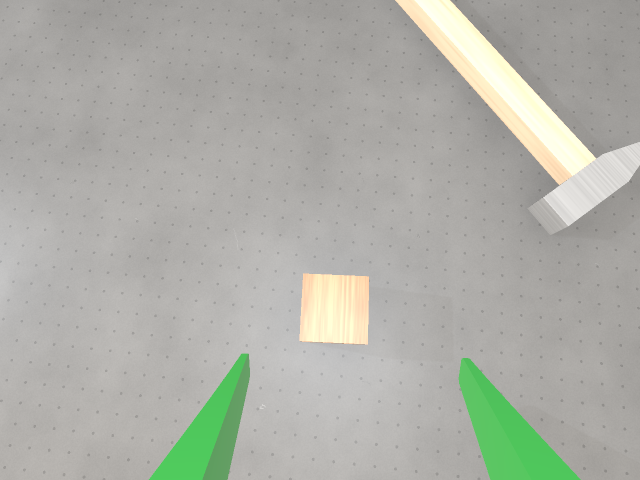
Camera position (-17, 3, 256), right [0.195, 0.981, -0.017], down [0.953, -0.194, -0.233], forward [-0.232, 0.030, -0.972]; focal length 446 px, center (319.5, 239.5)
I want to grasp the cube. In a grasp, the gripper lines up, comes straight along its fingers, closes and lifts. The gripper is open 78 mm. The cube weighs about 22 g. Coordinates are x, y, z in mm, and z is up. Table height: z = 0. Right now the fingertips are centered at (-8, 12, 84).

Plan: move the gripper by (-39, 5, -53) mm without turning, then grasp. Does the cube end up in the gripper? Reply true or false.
true

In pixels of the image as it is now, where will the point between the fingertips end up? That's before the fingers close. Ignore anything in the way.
(341, 280)

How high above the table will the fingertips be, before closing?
31 mm
